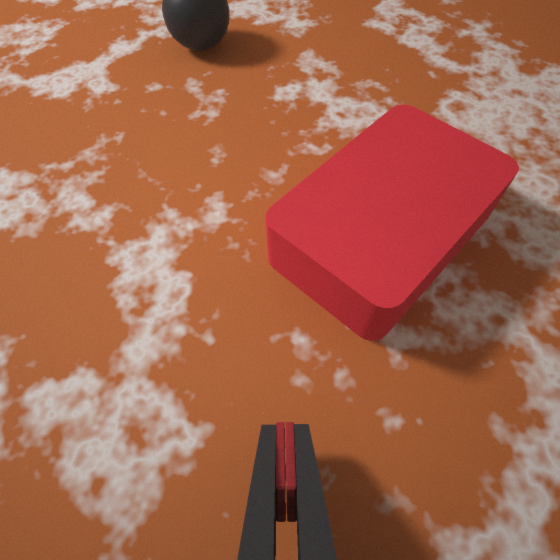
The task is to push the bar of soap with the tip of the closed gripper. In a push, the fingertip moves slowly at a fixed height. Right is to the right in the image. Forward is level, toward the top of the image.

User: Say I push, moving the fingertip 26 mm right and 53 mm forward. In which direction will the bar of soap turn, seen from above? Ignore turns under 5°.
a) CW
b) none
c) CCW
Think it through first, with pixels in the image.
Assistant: The push goes from (285, 436) to (361, 274).
In the image, it goes mostly up.
The center of mass is at (389, 212). Projected to the push's height, it's at (387, 219).
The push's line passes through the center of mass.
Pushing up, through the center of mass, slides it with almost no turn.
Answer: b

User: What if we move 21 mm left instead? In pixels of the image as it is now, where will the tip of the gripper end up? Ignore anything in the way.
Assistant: (208, 437)

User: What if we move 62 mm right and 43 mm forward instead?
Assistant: (473, 299)

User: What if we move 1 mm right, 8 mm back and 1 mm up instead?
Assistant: (287, 467)

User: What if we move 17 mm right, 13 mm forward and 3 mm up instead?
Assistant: (342, 386)
